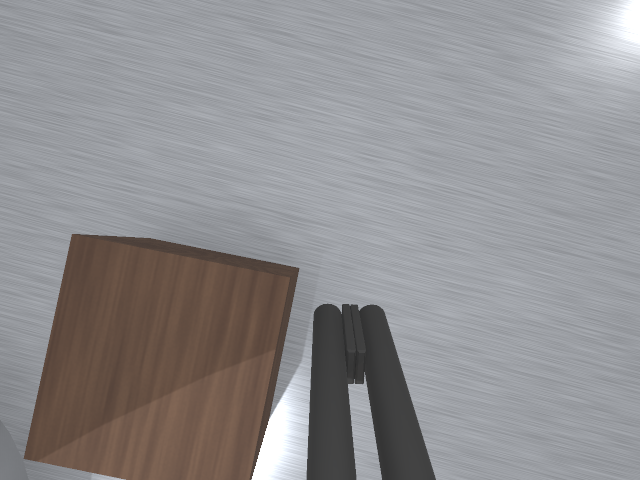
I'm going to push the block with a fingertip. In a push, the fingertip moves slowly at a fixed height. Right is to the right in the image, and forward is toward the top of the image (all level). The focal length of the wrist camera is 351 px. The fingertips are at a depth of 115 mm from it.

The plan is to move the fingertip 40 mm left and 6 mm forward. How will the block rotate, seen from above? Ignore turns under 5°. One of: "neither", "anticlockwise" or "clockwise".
anticlockwise
